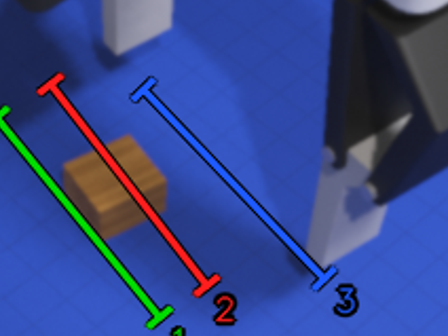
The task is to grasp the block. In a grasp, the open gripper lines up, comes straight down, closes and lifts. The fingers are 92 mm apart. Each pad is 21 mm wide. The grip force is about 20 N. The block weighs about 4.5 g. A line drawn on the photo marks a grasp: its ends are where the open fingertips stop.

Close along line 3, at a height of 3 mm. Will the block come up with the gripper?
No
